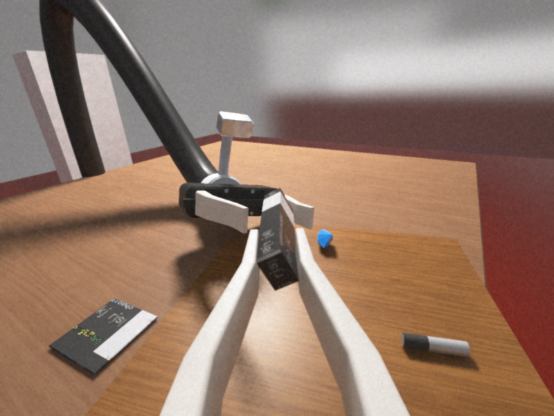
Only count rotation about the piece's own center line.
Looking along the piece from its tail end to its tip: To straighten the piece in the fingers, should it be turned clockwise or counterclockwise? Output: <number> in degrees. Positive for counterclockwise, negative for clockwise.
-27
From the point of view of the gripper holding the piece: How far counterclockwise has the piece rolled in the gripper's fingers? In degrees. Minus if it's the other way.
27
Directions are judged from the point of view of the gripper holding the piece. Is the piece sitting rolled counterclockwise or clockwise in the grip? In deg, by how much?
27° counterclockwise
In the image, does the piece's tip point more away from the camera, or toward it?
Away
